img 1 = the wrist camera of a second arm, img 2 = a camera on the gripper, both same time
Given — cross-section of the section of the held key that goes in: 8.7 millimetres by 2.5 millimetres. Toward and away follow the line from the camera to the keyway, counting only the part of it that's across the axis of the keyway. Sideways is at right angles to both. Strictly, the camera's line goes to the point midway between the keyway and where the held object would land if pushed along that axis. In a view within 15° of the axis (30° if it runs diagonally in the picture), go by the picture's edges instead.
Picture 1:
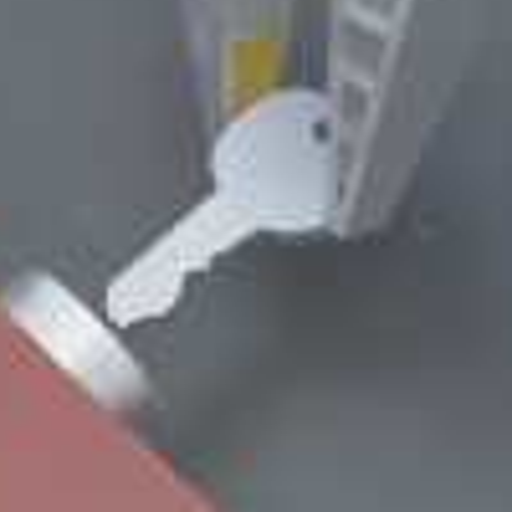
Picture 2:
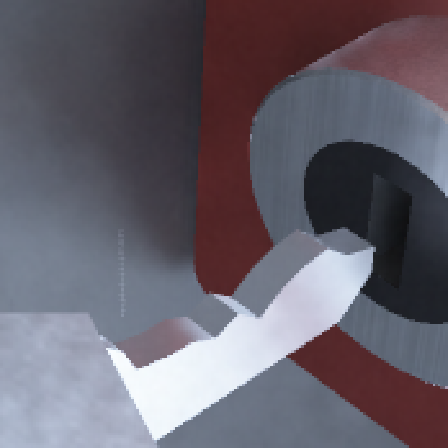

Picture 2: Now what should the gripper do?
It's lined up and straight, so slide it straight in.

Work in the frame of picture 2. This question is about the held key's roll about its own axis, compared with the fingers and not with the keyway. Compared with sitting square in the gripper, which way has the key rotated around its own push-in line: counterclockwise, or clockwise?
It has rotated counterclockwise, by 18 degrees.

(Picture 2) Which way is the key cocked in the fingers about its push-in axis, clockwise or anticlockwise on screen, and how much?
anticlockwise, 18°
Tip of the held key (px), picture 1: (115, 324)
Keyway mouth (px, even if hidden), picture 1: (98, 340)
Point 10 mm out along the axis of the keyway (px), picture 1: (153, 291)
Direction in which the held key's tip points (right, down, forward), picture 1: [-0.69, 0.67, -0.27]
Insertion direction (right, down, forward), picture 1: [-0.69, 0.67, -0.27]
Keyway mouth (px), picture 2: (387, 231)
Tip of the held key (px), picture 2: (357, 250)
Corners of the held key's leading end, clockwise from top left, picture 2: (344, 227), (374, 246), (371, 273), (341, 253)
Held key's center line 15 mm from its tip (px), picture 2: (208, 344)
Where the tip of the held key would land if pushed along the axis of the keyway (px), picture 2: (387, 231)
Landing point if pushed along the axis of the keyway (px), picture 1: (98, 340)
